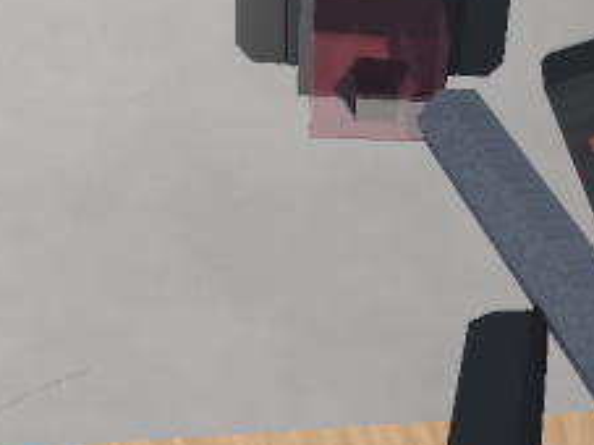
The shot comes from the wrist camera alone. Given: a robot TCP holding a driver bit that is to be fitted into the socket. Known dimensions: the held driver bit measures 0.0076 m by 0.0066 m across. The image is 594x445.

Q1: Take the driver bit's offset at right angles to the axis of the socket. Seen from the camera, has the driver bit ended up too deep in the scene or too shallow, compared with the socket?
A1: Too deep

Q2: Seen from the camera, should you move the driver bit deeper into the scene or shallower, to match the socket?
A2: Shallower

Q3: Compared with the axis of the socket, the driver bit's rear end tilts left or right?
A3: right

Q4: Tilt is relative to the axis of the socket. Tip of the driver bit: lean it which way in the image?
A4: Right

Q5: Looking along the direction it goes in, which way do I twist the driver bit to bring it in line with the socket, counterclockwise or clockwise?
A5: Twist it 7.2° counterclockwise.

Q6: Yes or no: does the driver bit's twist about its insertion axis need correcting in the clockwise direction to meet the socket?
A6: No

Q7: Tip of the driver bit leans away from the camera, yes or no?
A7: No
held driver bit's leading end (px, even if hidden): [448, 113]
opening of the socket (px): [378, 91]
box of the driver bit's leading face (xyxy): [419, 90, 476, 137]
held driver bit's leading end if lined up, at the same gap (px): [379, 105]
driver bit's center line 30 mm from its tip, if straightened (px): [477, 301]
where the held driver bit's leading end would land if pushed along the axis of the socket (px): [446, 100]
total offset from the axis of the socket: 6.8 mm
